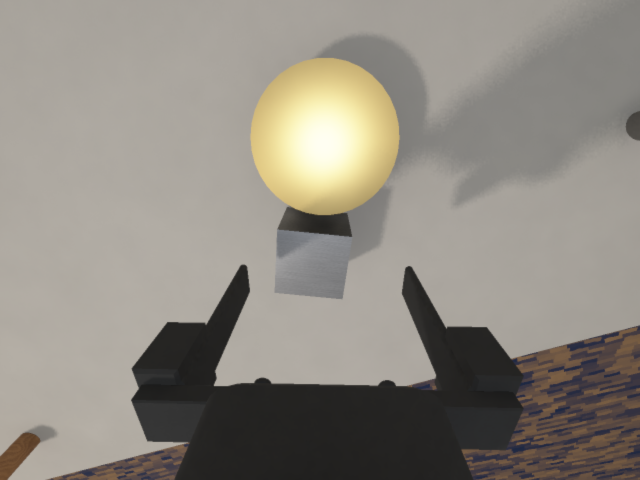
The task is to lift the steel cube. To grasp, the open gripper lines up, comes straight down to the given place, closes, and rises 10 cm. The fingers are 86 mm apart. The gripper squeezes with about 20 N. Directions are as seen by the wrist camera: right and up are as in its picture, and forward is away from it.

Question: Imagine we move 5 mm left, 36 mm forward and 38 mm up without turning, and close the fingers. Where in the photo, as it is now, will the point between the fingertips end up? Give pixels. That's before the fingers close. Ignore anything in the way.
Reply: (317, 216)

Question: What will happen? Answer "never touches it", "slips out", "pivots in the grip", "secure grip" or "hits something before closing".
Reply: secure grip
